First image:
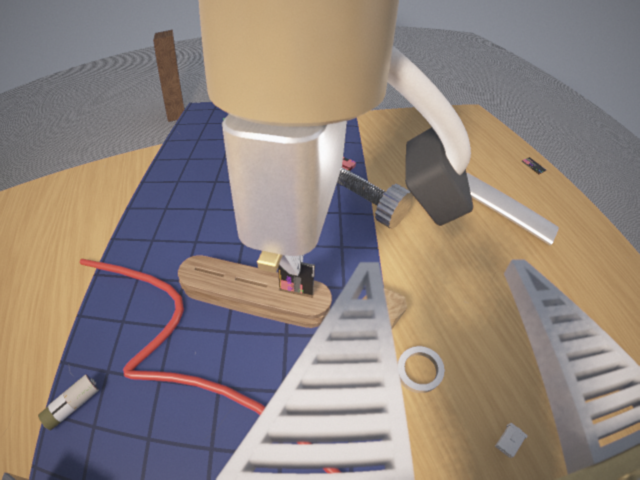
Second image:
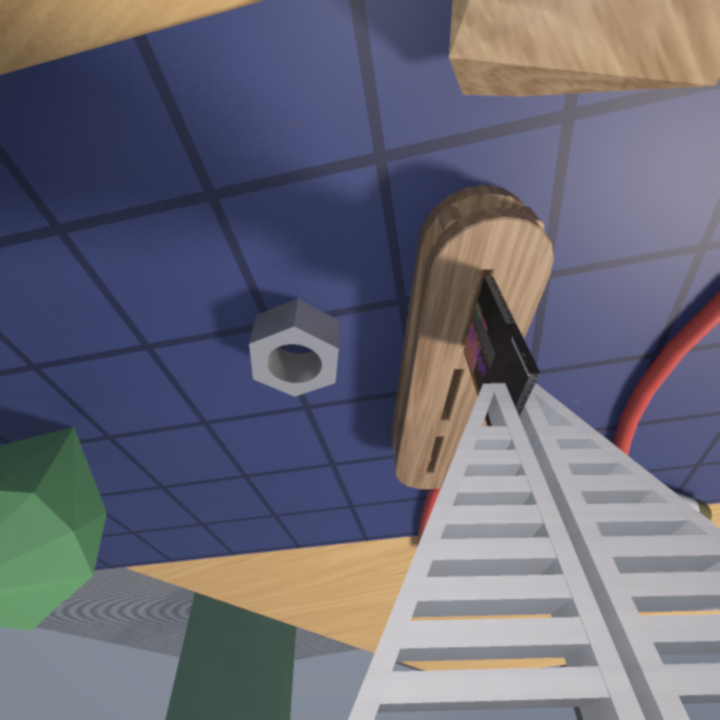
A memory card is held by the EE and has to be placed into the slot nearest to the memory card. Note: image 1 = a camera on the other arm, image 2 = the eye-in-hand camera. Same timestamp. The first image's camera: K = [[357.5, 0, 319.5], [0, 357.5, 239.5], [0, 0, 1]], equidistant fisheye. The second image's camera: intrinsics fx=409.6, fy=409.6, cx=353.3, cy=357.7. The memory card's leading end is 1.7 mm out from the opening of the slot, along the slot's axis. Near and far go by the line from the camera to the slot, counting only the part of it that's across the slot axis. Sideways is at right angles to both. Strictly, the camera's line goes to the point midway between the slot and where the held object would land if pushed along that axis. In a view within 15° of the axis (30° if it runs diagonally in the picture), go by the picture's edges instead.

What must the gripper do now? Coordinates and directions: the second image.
It's lined up and straight, so guide it straight in.
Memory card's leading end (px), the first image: (296, 290)
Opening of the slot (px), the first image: (296, 292)
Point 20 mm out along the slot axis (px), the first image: (296, 275)
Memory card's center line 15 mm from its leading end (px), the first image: (296, 278)
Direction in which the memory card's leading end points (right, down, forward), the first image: [-0.05, 0.68, 0.73]
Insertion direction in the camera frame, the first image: [-0.05, 0.68, 0.73]
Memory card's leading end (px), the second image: (476, 315)
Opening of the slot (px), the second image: (475, 311)
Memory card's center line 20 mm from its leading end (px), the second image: (498, 372)
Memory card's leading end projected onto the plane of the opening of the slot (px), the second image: (475, 311)
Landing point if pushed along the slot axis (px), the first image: (296, 292)

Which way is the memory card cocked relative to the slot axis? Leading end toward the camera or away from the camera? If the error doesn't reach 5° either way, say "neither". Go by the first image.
neither
